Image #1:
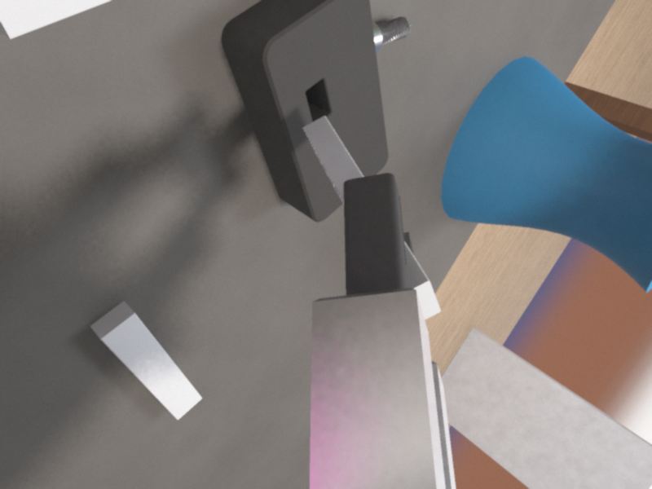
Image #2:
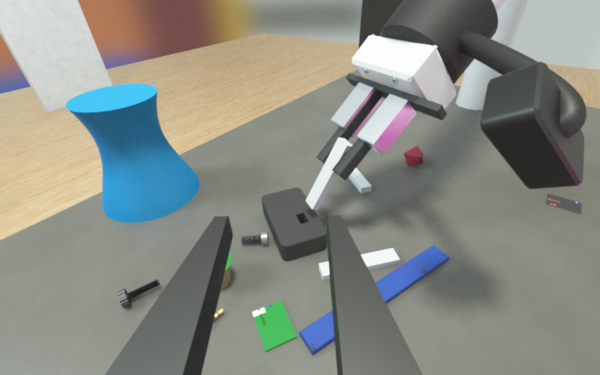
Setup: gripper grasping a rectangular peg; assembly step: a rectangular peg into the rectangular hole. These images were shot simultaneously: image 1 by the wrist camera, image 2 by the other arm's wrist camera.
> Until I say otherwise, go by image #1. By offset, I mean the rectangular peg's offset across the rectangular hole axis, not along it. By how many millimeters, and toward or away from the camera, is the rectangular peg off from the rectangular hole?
5.5 mm toward the camera.
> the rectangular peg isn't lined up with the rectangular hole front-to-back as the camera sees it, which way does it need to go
back, away from the camera
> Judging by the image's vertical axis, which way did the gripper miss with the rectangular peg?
Down
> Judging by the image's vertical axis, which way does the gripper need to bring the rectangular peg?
Up
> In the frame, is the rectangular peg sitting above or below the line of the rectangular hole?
Below
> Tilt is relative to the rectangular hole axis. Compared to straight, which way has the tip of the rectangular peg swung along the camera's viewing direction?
Away from the camera
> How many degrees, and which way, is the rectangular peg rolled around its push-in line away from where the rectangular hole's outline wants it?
8° counterclockwise.
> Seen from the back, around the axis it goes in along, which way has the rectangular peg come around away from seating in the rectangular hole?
Counterclockwise
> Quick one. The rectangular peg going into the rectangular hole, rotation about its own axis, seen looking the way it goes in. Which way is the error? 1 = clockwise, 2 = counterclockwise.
2
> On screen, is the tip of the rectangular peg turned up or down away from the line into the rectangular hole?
up
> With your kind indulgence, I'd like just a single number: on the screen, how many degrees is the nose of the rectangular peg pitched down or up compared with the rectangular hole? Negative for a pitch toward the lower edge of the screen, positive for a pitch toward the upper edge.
+18°
